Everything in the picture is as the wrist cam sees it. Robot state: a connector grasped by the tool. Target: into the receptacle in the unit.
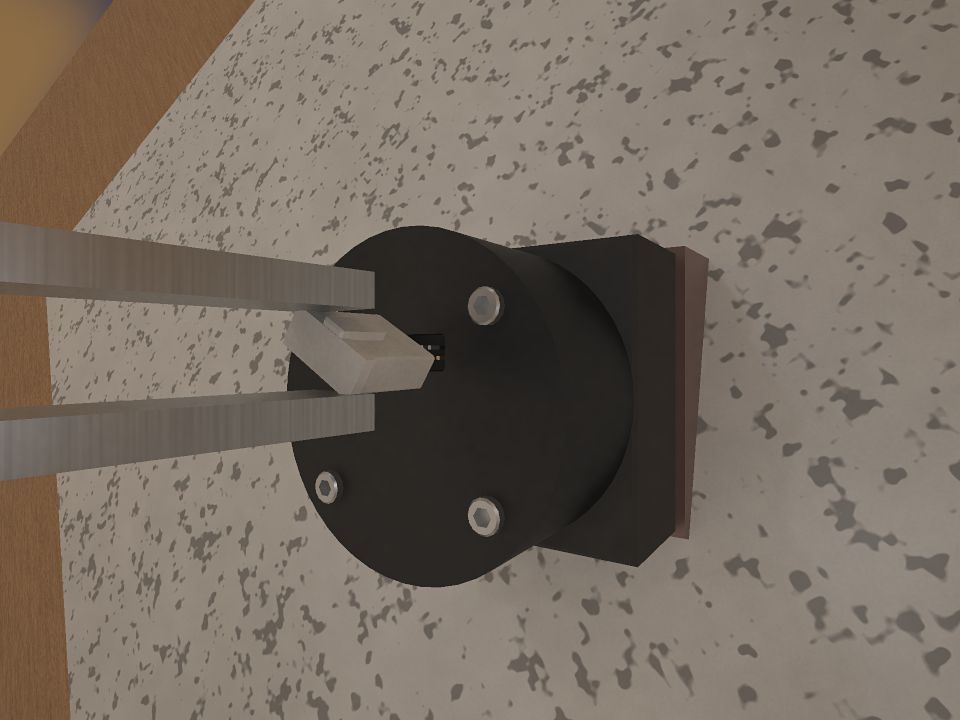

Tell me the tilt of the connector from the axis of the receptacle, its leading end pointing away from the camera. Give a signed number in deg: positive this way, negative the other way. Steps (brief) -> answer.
Leading end at (399,350)
10 mm back along its center line: (358,350)
If it were straight, that would be at (357,350)
The difference has a component of 0.7 px nearer to the camera
At about 4.5 px/mm, that's 0.7 / 4.5 = 0.2 mm
Its rear end leans asin(0.2 / 10) = 1° that way, so its leading end points further from the camera
Final answer: 1
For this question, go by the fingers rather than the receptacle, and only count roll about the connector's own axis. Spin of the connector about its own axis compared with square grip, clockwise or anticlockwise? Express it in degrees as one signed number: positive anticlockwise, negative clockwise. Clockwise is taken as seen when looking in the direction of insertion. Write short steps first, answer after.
Across its leading end, its midline runs from (392,366) to (406,334)
Square in the fingers, that would run from (399,369) to (399,332)
So it's rolled about 31° clockwise
Final answer: -31
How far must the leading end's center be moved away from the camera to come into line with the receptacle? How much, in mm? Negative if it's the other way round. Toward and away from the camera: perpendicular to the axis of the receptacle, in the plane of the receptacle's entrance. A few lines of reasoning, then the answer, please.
Leading end at (399,350), receptacle at (412,352)
Gap along the axis ≈ 9.6 mm
Pushed straight in, it lands at (433,350)
Its miss has a component of 20.9 px nearer to the camera
Scale that way ≈ 4.09 px/mm
Offset = 20.9 / 4.09 = 5.1 mm
Final answer: 5.1
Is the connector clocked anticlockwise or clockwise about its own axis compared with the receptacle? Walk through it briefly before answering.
Across its leading end, its midline runs from (392,366) to (406,334)
Matched to the receptacle, that would run from (399,369) to (399,332)
So it's rolled about 31° clockwise
Final answer: Clockwise
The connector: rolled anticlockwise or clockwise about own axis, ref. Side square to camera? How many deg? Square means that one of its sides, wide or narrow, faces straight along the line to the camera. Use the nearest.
Clockwise, 31°
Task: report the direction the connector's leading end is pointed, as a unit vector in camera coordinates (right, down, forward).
[0.53, 0.00, 0.85]
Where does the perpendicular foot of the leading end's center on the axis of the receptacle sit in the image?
(377,352)
